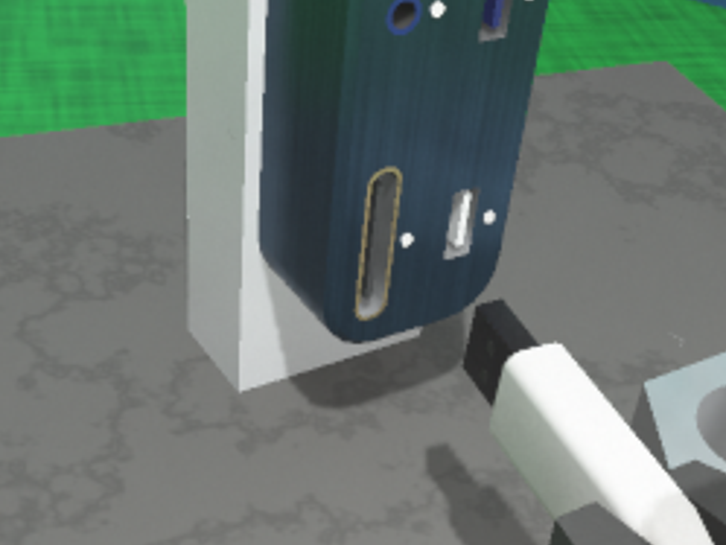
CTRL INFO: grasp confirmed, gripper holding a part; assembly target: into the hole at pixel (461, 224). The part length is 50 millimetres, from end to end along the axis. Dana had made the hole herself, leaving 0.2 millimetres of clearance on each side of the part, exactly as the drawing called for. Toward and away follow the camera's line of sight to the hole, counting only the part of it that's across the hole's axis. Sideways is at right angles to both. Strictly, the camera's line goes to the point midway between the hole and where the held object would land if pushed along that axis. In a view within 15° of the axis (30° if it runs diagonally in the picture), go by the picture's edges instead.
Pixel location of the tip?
(481, 332)
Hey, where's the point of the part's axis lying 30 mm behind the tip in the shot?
(592, 478)
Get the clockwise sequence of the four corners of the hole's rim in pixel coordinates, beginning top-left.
(454, 193), (480, 186), (468, 253), (443, 260)
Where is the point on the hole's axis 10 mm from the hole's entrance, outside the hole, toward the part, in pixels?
(498, 256)
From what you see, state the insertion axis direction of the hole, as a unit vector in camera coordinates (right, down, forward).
[-0.52, -0.62, 0.59]
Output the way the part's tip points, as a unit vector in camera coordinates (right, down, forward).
[-0.43, -0.70, 0.58]
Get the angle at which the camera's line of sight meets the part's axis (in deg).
52°
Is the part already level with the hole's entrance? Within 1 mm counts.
No
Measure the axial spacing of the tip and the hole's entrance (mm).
24.8 mm
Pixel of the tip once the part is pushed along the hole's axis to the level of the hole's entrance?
(388, 244)
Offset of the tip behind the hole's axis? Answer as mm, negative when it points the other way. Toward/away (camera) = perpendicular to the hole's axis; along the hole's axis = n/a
-9.7
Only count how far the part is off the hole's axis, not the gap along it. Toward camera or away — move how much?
9.7 mm away from the camera.
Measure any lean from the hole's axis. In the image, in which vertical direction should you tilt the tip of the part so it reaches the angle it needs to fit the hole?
Down
